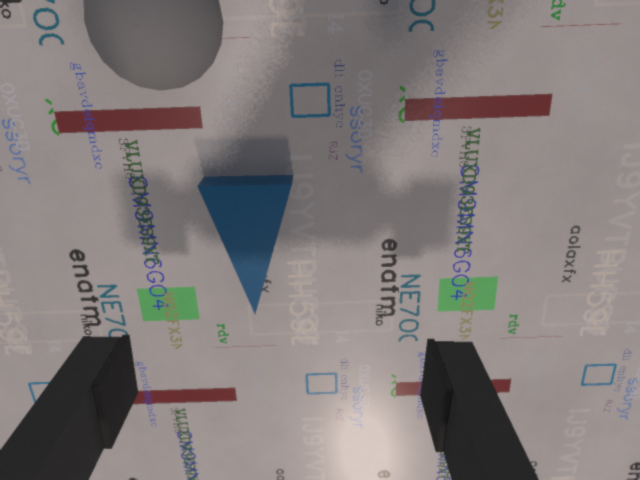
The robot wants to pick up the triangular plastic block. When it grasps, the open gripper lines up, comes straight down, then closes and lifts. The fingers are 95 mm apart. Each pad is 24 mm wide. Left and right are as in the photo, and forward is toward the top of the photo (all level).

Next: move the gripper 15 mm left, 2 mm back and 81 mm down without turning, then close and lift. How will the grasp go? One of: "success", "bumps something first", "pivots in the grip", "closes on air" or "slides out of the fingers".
success

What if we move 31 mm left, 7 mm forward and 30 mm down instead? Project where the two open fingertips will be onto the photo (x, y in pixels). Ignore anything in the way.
(76, 298) and (328, 302)

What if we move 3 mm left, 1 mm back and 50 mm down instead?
(167, 291) and (393, 295)
